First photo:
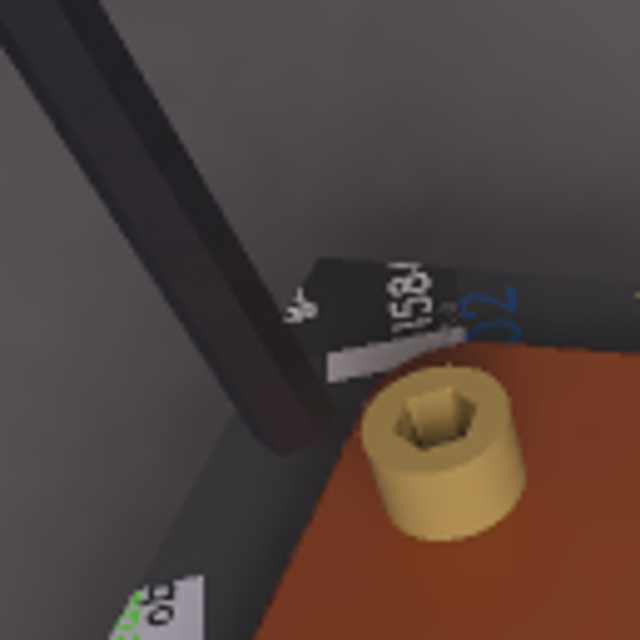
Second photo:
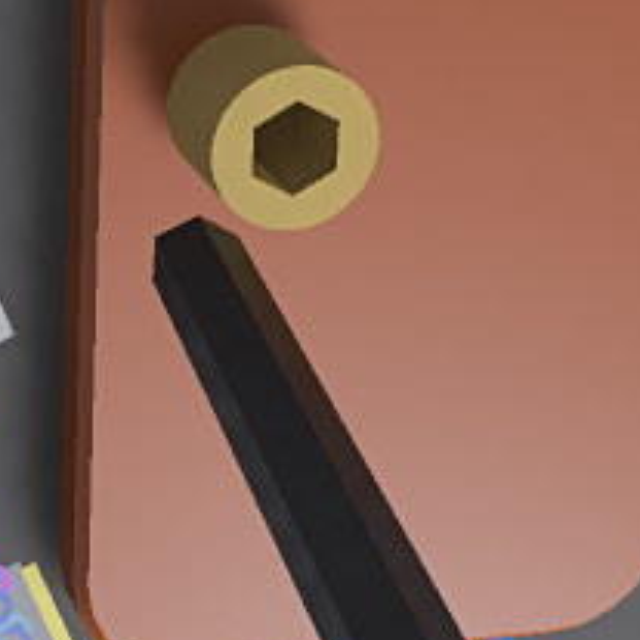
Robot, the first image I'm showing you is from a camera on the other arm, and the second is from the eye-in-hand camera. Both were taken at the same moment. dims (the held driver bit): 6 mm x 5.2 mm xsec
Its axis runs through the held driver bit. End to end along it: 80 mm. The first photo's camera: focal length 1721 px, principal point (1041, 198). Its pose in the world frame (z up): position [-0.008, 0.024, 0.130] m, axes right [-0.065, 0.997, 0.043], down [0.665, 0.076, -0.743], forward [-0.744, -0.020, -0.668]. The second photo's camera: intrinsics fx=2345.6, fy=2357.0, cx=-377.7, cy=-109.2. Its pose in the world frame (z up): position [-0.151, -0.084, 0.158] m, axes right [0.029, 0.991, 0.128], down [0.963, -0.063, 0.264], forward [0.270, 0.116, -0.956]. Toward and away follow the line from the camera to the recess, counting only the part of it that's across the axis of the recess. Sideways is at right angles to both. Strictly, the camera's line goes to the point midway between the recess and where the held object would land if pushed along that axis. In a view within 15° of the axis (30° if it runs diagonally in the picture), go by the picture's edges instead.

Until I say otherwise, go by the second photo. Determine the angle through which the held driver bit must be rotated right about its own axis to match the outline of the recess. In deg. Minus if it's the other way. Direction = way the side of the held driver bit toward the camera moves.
-1
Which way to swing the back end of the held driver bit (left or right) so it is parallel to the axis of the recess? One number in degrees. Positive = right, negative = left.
+7
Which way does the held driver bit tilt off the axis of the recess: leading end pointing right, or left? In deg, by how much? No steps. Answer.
7 deg right
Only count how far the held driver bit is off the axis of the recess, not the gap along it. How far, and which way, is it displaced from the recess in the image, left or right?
9.2 mm left
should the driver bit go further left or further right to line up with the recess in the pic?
further right
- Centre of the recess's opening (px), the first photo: (435, 418)
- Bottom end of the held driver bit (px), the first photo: (298, 427)
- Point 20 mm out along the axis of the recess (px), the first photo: (381, 231)
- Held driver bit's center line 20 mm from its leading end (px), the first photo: (184, 240)
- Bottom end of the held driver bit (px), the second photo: (193, 255)
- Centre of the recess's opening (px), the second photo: (295, 148)
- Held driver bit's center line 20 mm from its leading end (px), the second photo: (281, 426)
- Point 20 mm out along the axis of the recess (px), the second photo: (440, 281)
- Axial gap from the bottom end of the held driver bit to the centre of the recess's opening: 3.8 mm
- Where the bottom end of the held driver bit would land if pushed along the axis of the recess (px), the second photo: (172, 231)
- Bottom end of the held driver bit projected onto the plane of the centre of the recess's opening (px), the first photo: (311, 460)
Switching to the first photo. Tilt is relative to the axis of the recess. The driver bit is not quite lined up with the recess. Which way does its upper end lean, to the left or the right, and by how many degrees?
To the left, 7°
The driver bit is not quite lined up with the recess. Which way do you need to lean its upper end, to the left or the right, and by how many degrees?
To the right, 7°
